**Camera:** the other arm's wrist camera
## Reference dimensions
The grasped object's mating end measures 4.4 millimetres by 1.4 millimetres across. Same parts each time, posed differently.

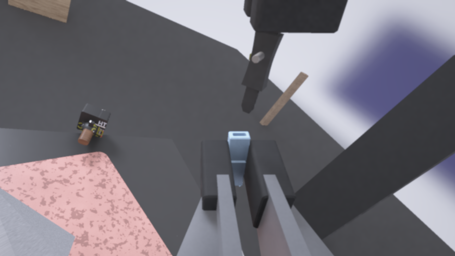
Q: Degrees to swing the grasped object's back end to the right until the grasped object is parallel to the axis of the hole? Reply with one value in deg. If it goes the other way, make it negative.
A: -7
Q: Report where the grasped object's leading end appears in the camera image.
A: [246, 112]
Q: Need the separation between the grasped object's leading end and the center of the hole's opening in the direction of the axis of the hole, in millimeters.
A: 9.6 mm

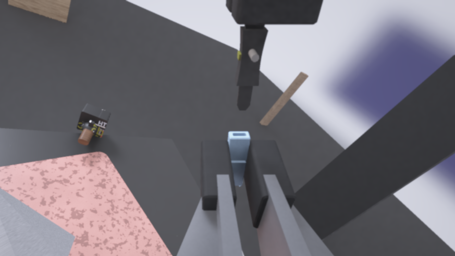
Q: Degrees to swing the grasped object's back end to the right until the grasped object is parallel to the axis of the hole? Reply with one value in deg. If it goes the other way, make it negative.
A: 0
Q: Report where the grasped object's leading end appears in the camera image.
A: [242, 109]
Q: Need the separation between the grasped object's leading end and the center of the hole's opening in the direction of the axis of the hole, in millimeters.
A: 10.4 mm

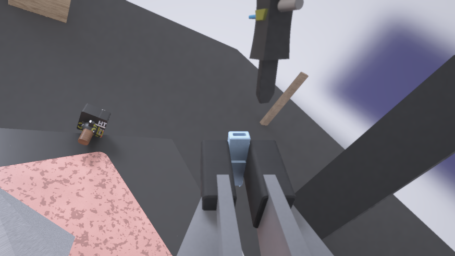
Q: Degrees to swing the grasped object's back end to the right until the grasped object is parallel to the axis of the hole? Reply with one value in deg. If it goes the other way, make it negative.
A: +4
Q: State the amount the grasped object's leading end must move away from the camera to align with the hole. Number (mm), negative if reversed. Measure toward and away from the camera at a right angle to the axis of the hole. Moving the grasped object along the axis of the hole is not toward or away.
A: +21.2
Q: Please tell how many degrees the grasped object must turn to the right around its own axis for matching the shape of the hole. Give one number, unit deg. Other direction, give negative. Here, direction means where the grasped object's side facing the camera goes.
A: -23
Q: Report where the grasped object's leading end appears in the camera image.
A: [264, 102]
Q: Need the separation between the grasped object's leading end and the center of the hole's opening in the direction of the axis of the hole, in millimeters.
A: 24.8 mm

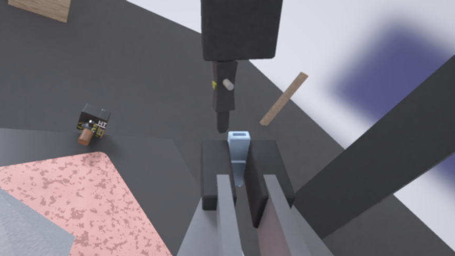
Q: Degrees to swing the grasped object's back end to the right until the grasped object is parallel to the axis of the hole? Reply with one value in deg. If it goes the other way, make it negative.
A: +3
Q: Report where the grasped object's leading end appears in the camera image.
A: [222, 132]
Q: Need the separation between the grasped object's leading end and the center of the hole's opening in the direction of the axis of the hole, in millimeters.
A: 0.2 mm

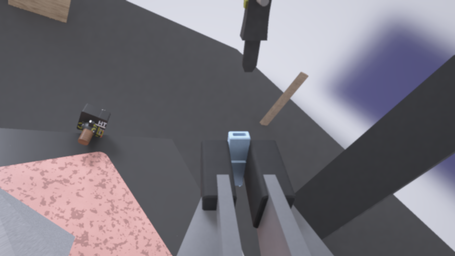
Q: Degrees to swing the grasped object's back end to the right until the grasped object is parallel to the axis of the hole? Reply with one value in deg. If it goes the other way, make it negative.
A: 0
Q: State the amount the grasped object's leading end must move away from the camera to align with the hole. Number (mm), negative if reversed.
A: 0.0
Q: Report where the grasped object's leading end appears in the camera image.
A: [248, 71]
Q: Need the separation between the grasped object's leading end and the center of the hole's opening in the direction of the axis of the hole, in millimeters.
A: 23.8 mm

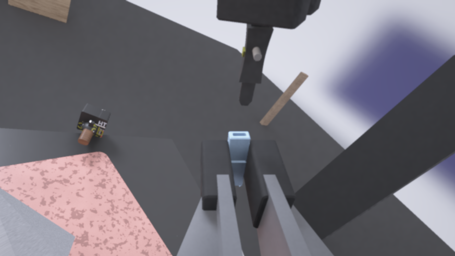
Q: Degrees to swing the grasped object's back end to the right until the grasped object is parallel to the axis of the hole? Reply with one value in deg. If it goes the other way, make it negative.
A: -3
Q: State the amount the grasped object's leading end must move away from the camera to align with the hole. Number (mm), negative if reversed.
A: -2.1
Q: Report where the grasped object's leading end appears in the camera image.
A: [244, 105]
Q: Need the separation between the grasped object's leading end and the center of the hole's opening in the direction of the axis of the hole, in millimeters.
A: 11.1 mm
